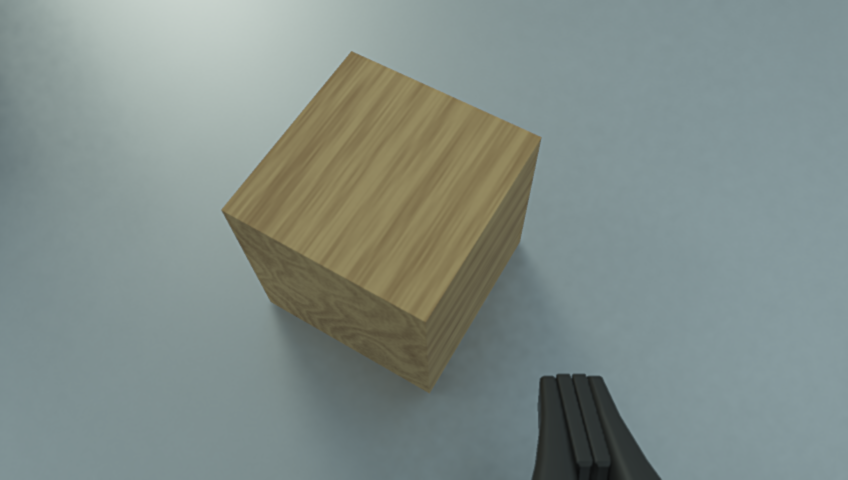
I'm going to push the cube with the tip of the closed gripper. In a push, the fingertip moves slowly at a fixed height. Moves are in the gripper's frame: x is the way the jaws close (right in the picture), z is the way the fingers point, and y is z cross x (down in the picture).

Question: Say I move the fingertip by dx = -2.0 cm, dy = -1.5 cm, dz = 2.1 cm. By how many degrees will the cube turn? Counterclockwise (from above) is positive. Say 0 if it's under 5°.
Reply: 0
